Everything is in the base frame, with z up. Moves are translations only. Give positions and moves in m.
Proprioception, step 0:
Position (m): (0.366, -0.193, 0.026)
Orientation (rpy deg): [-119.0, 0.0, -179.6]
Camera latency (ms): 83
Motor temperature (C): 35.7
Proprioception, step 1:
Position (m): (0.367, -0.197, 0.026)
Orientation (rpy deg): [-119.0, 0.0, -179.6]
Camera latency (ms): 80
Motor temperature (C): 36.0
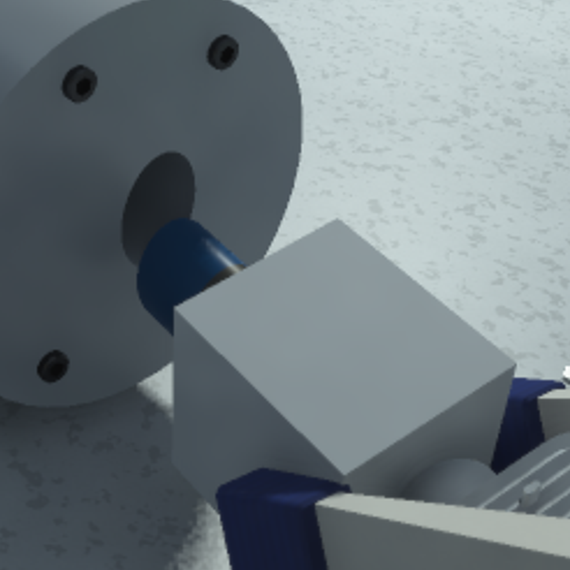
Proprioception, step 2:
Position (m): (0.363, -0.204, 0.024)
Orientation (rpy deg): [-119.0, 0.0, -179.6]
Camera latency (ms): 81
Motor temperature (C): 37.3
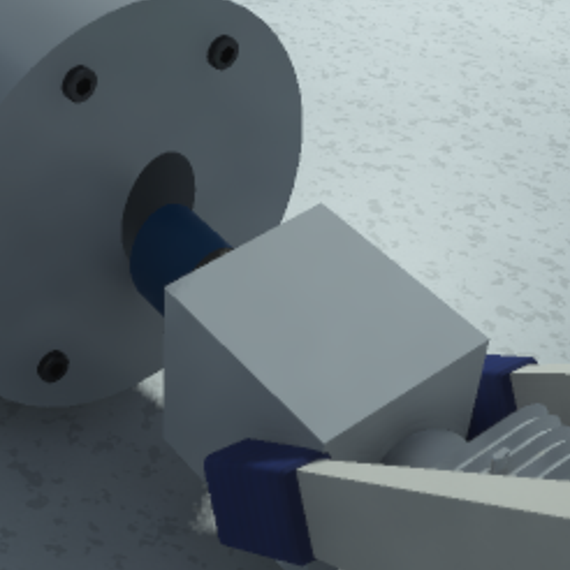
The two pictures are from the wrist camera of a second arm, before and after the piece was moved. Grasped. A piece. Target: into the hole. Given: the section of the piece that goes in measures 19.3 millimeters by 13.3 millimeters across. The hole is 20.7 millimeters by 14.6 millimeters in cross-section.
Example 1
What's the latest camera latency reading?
81 ms

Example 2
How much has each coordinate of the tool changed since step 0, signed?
(-0.003, -0.011, -0.002)

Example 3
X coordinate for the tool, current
0.363 m
